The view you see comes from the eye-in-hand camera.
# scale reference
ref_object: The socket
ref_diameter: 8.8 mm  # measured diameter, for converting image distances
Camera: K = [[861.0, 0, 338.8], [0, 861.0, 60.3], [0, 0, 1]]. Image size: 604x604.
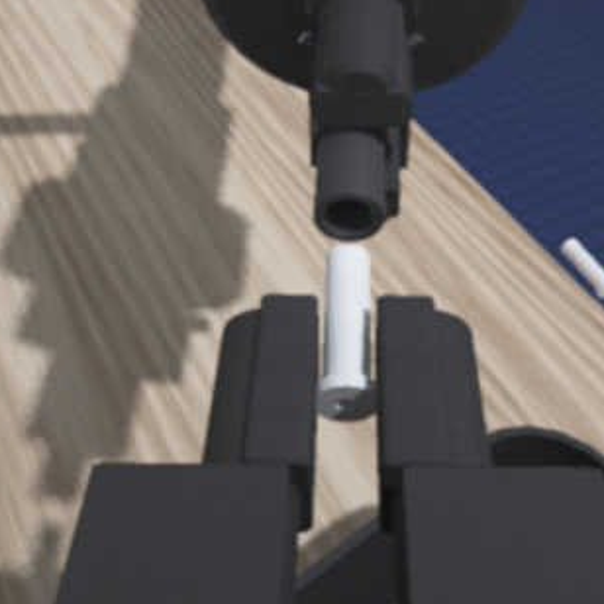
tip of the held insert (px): (347, 259)
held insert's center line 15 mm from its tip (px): (347, 336)
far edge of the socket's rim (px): (348, 235)
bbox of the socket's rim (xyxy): [323, 201, 373, 235]
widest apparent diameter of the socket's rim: 50 px
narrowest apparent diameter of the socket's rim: 34 px
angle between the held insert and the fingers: 6 deg
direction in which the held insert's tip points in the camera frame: [0.01, -0.62, 0.79]
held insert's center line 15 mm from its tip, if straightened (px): (345, 336)
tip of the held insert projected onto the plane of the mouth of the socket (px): (348, 227)
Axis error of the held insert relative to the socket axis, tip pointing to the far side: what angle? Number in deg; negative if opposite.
0
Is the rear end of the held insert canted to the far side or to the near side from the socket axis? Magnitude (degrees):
0 deg
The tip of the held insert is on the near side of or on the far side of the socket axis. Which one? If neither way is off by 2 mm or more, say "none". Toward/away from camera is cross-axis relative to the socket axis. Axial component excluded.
far side
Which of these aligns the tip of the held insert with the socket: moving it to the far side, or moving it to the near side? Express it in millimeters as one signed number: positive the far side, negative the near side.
-2.4
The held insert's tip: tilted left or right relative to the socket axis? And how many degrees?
1 deg left
